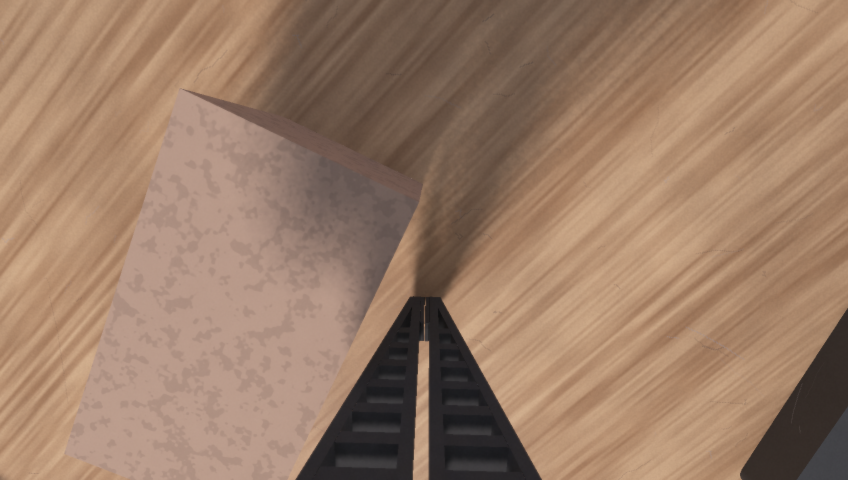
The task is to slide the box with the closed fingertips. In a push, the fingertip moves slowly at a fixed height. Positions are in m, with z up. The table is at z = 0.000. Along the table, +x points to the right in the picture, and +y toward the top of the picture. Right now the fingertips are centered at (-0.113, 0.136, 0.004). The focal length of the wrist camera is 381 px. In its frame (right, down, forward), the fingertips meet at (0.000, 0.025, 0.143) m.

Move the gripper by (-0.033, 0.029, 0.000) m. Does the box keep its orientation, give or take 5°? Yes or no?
No

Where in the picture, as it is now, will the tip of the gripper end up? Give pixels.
(332, 230)

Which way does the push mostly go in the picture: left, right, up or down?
left

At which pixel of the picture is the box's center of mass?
(274, 295)
